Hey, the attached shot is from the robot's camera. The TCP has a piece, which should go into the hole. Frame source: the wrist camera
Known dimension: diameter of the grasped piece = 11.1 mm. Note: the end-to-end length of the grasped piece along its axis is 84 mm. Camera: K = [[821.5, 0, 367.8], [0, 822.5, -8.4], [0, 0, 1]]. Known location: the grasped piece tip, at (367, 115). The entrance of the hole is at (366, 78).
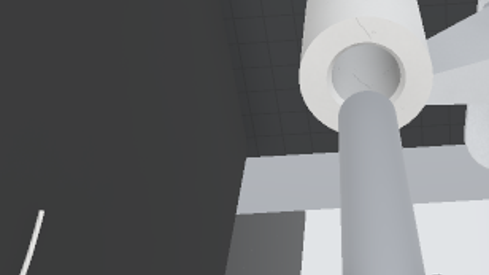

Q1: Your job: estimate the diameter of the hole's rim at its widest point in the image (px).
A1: 69
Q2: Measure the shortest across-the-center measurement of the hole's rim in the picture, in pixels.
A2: 62
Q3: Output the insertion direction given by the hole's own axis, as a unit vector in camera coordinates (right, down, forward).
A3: [-0.03, -0.36, 0.93]
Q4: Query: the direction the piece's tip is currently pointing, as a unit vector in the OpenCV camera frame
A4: [-0.05, -0.29, 0.96]
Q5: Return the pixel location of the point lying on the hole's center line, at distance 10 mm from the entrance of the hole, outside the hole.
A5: (367, 103)
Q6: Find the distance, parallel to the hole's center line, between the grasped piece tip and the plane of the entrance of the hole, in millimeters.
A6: 6 mm
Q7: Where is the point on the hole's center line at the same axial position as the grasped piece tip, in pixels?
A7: (367, 92)
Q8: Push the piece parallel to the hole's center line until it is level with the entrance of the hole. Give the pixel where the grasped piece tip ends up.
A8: (366, 100)
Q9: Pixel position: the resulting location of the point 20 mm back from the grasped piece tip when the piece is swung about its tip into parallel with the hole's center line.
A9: (370, 174)
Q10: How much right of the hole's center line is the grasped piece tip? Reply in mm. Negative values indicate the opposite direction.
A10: 0
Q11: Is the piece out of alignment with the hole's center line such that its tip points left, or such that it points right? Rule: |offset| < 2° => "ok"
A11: ok
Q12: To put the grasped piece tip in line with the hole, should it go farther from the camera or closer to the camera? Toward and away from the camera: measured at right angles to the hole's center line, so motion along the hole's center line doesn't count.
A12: closer
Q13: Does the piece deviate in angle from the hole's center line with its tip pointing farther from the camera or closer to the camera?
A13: farther
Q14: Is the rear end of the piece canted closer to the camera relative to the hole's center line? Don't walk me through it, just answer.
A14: yes
